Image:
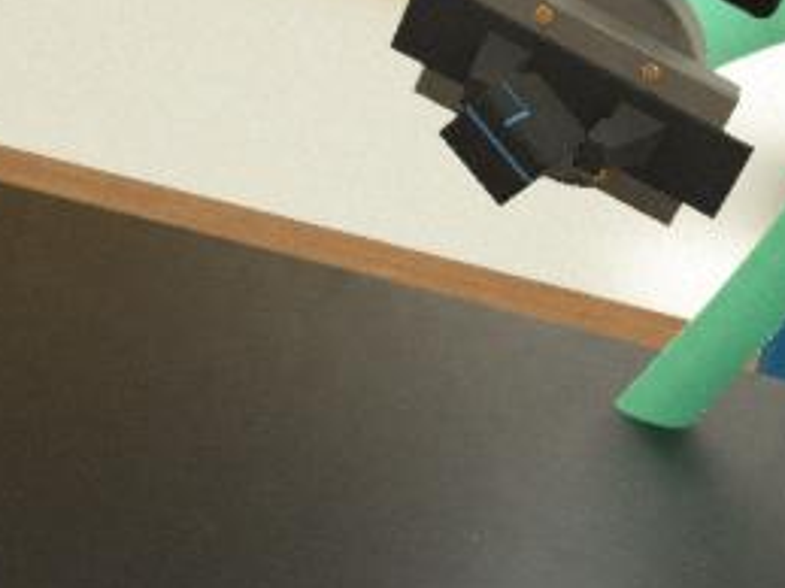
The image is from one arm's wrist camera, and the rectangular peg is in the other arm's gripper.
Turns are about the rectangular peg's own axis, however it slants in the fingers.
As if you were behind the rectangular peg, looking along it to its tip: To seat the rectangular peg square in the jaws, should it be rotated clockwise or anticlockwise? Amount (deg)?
clockwise, 22°
